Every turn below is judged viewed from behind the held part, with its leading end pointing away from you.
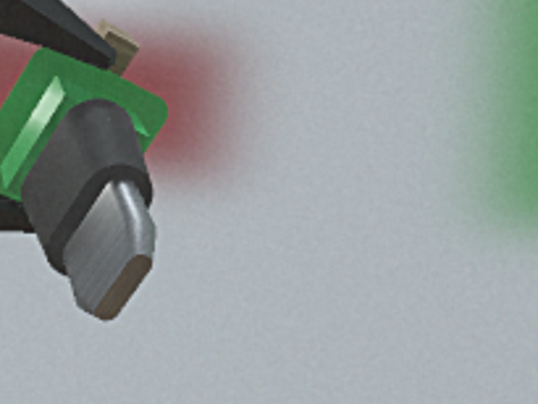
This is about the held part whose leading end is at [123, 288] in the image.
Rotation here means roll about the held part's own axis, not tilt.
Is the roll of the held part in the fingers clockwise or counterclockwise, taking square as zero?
Counterclockwise

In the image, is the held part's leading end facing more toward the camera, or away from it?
Toward

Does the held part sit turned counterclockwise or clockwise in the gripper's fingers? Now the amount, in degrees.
17° counterclockwise
